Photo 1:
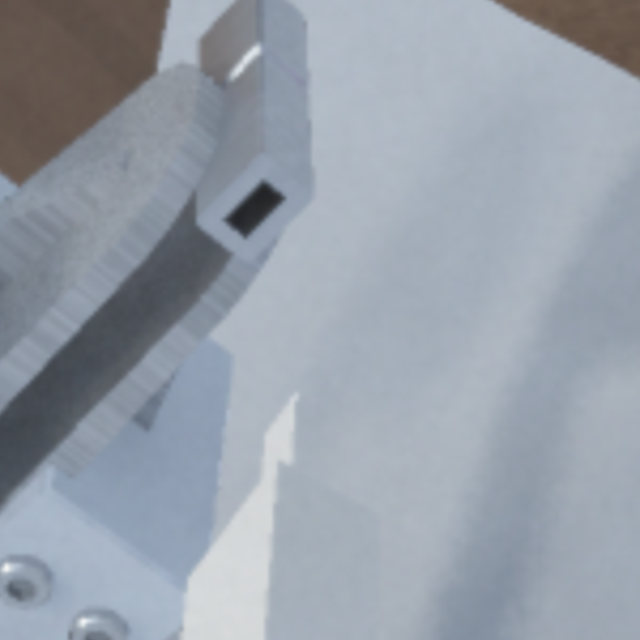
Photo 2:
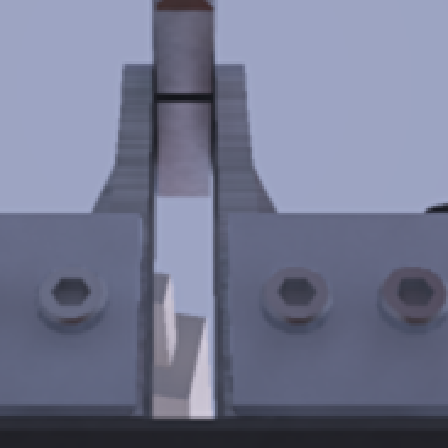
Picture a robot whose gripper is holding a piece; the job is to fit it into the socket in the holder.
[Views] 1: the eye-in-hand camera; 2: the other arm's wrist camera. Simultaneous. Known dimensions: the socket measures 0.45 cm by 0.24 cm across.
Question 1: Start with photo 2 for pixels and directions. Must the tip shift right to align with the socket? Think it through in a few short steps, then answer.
Tip at x=159, y=287, socket at x=184, y=164
Gap along the axis ≈ 25.0 mm
Pushed straight in, it lands at x=156, y=160
Its miss has a component of 27.7 px left
Scale that way ≈ 10.32 px/mm
Offset = 27.7 / 10.32 = 2.7 mm
Final answer: yes
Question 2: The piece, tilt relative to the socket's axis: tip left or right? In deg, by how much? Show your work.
Tip at x=159, y=287
20 mm back along its center line: x=167, y=376
If it were straight, that would be at x=161, y=370
The difference has a component of 6.3 px right
At about 8.37 px/mm, that's 6.3 / 8.37 = 0.8 mm
Its rear end leans asin(0.8 / 20) = 2° that way, so its tip points left
Final answer: 2 degrees left
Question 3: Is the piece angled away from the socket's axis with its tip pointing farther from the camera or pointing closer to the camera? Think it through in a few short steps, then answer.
Tip at x=159, y=287
20 mm back along its center line: x=167, y=376
If it were straight, that would be at x=161, y=370
The difference has a component of 6.6 px closer to the camera
At about 7.62 px/mm, that's 6.6 / 7.62 = 0.9 mm
Its rear end leans asin(0.9 / 20) = 3° that way, so its tip points farther from the camera
Final answer: farther
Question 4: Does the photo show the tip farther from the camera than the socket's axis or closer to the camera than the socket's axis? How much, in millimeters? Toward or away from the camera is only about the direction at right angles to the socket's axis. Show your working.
Photo 2: tip at x=159, y=287, socket at x=184, y=164
Photo 1: tip at x=292, y=419, socket at x=254, y=209
Let g be the gap along the axis, d the offset away from photo 2's camera, and s the offset to the right in photo 2
s ≈ -2.7 mm
In photo 2 it looks 13.5 mm out along the axis: 0.56 g - 0.83 d - 0.01 s = 13.5
In photo 1 it looks 2.3 mm across the axis (right is positive): 0.69 d - 0.72 s = 2.3
Solving: g = 24.8 mm, d = 0.5 mm
Final answer: 0.5 mm farther
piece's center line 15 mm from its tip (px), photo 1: x=282, y=553
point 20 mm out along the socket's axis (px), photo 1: x=257, y=359
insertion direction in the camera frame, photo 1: [-0.02, -0.72, 0.69]
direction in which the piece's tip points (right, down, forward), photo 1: [0.04, -0.73, 0.69]
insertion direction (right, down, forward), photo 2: [0.00, -0.60, -0.80]
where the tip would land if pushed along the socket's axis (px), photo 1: x=286, y=227
